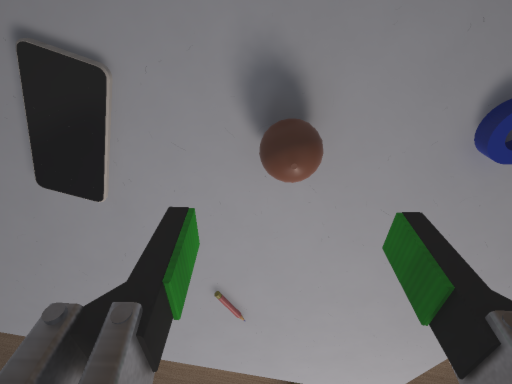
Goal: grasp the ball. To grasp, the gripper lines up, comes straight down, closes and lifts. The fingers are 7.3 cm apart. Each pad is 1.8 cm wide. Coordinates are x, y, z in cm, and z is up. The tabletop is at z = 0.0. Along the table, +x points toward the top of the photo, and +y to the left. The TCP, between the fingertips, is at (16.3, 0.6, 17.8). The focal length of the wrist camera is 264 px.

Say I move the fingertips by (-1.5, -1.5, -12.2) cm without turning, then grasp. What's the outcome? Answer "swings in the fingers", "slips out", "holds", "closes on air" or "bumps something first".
closes on air

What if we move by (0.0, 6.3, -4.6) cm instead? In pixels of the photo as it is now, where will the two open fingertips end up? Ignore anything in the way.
(95, 167) and (233, 170)

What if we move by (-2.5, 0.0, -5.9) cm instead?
(221, 193) and (339, 195)

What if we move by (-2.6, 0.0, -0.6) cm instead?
(207, 259) and (366, 263)
